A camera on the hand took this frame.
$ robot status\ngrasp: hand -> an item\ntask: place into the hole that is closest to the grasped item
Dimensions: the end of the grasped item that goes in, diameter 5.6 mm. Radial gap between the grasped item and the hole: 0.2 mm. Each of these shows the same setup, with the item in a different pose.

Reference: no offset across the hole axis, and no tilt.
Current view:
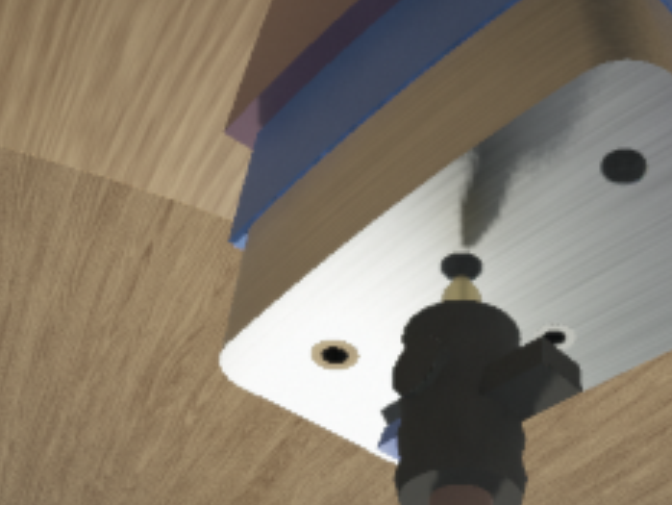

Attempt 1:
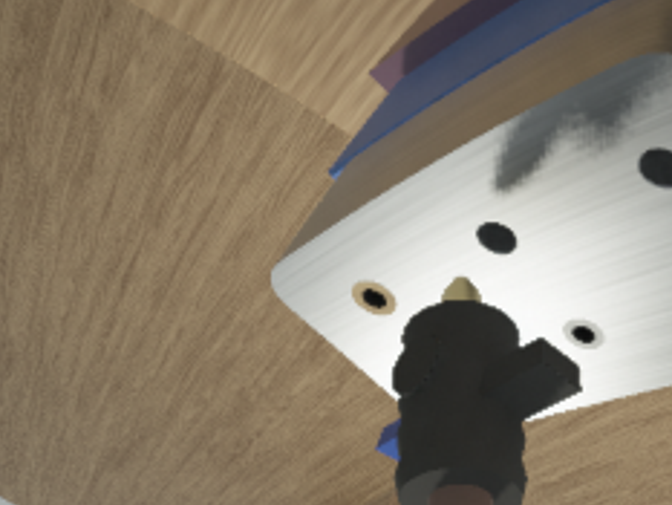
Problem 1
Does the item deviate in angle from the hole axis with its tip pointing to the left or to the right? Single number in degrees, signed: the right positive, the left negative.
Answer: -18

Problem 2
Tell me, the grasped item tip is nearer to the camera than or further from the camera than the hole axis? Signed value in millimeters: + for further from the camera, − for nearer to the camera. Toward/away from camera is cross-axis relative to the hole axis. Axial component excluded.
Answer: 4
